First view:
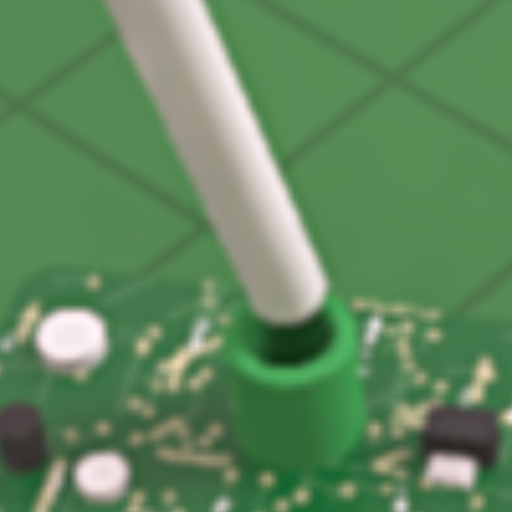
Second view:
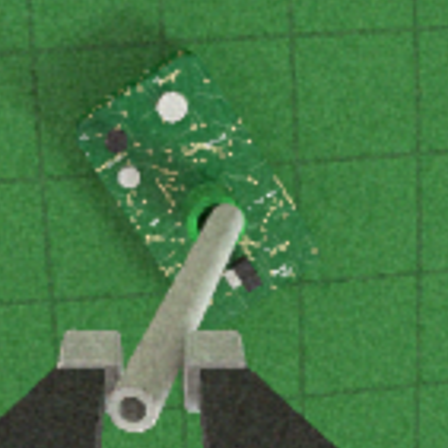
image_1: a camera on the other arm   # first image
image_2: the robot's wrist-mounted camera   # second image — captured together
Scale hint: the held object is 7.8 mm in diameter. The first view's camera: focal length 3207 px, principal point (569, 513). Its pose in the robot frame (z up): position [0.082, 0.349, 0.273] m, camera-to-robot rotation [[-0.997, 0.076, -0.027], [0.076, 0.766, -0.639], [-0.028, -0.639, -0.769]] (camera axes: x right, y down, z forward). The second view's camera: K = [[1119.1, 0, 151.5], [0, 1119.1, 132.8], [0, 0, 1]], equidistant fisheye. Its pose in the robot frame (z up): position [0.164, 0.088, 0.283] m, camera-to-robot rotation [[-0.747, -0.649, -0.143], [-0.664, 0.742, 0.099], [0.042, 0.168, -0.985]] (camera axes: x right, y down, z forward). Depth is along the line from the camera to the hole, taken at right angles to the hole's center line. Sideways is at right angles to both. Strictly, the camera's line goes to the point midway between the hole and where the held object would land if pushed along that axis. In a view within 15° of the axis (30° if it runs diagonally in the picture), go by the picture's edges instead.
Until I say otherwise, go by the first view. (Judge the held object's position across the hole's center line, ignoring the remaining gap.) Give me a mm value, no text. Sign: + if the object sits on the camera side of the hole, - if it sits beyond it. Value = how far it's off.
-3
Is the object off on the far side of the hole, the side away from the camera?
Yes
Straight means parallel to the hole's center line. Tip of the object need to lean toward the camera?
Yes
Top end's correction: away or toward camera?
away
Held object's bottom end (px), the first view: (287, 290)
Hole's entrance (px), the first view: (287, 333)
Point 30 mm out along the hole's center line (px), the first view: (258, 122)
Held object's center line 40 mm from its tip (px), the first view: (183, 65)
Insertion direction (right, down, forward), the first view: [0.03, 0.64, 0.77]
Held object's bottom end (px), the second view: (226, 220)
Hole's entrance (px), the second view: (216, 224)
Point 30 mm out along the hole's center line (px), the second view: (230, 259)
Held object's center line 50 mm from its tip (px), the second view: (190, 293)
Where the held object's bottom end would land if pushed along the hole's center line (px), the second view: (225, 216)
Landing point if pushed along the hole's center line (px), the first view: (290, 313)
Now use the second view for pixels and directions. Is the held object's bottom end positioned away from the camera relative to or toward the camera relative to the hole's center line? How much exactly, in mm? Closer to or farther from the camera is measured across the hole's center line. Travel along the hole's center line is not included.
Toward, 1 mm
